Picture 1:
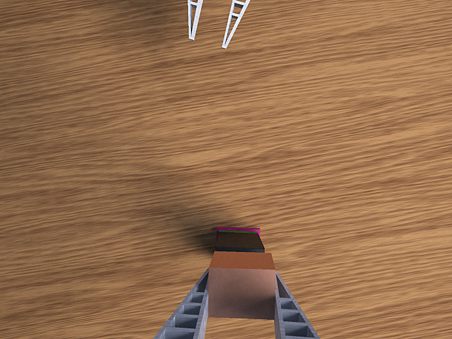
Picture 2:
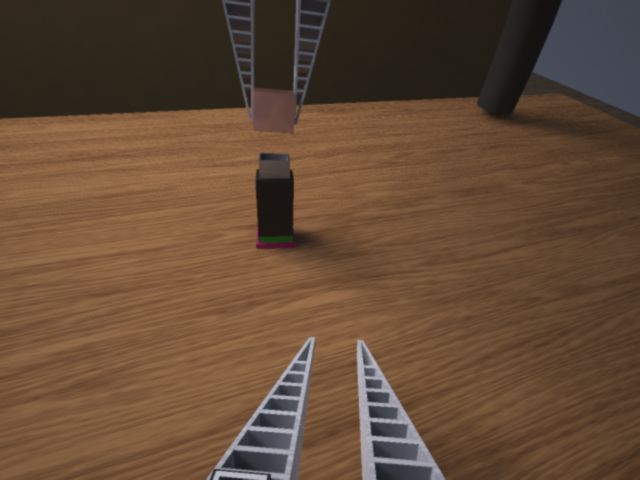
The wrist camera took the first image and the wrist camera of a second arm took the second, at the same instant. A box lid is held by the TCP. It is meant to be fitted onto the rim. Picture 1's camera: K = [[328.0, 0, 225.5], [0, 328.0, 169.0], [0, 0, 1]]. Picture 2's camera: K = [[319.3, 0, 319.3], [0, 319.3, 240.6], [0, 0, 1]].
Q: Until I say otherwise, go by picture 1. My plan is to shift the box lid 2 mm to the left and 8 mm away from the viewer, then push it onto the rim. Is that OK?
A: No. Swing the box lid's tail end 2.8° to the right and 2.3° toward the viewer, pivoting on its leading end. Then make that move, and slide it straight on.
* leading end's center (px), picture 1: [242, 273]
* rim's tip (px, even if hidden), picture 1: [239, 274]
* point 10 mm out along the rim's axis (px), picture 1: [240, 279]
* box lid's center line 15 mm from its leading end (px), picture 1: [242, 283]
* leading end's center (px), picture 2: [273, 128]
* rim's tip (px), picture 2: [274, 156]
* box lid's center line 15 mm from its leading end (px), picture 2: [273, 109]
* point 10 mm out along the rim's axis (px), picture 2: [274, 145]
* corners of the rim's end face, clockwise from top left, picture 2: [259, 152], [288, 153], [289, 160], [258, 160]
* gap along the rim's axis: 26 mm
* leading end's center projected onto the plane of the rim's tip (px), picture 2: [273, 160]
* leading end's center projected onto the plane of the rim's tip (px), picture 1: [241, 260]

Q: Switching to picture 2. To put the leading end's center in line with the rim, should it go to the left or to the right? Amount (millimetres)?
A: 0 mm
